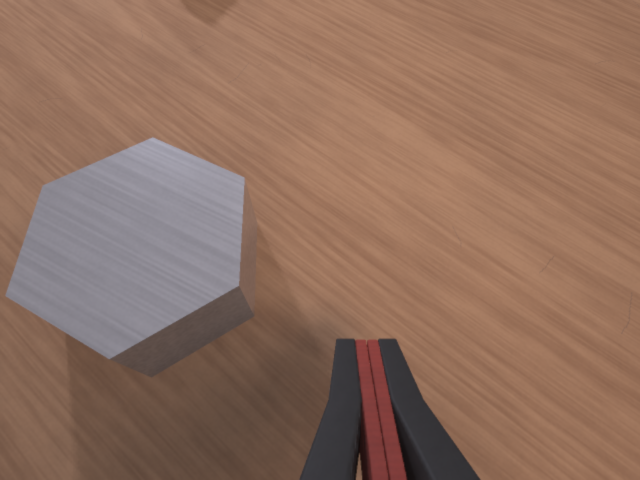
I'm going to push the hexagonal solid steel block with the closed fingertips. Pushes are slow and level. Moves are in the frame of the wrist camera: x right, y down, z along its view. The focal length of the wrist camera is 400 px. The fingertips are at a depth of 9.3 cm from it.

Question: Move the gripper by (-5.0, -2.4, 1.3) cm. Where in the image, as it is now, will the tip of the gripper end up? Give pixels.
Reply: (170, 259)

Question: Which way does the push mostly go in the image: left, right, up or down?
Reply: left

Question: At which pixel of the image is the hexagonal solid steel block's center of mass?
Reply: (152, 253)

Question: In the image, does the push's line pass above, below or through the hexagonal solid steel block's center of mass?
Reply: Through it

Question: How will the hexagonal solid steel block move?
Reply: It slides along with almost no turn.
